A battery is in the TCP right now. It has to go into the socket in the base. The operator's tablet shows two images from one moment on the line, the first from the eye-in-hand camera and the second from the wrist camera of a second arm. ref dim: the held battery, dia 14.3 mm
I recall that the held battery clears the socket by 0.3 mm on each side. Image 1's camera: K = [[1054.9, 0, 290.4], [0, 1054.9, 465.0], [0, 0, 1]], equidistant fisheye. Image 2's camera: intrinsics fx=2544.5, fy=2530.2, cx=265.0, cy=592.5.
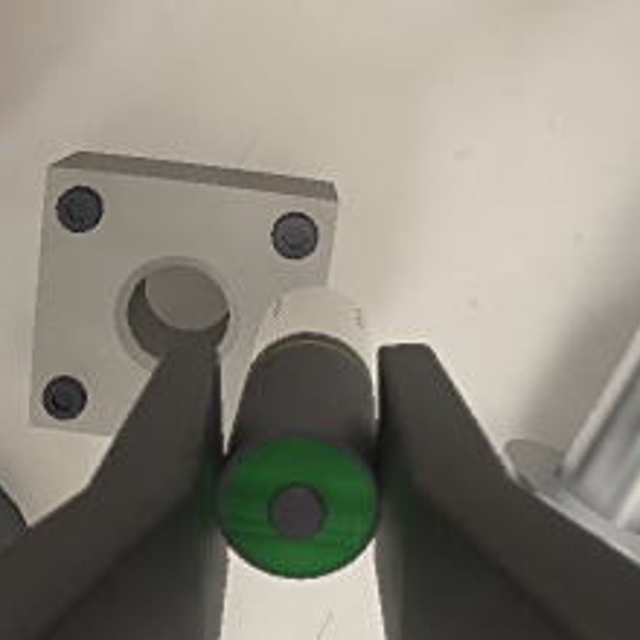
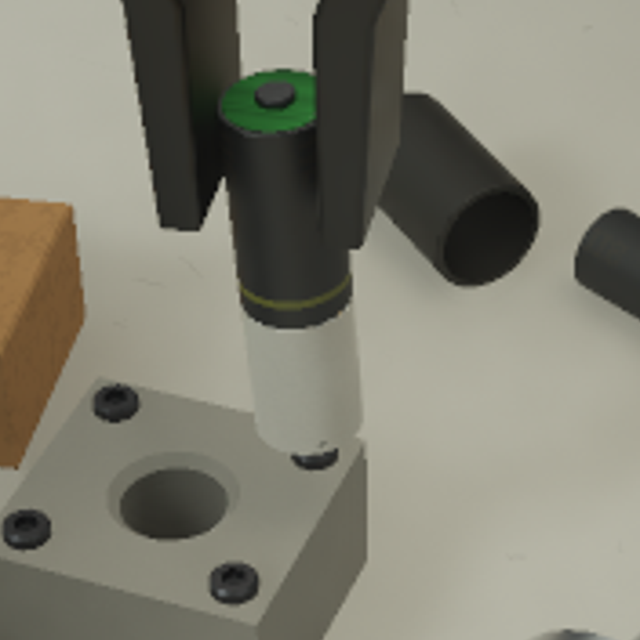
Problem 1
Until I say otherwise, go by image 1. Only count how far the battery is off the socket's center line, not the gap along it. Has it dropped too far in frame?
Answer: No
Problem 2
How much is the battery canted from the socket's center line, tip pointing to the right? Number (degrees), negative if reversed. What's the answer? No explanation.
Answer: 3
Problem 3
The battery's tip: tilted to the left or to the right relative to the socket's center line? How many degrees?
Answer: 3 deg right
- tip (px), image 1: [314, 339]
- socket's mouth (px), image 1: [176, 318]
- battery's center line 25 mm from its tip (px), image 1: [307, 406]
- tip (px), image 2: [309, 421]
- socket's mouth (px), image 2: [173, 494]
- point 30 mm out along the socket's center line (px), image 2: [157, 322]
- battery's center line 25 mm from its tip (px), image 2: [293, 269]
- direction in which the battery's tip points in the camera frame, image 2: [0.09, 0.71, 0.70]
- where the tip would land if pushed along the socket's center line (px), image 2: [313, 509]
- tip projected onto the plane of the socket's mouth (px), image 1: [312, 310]
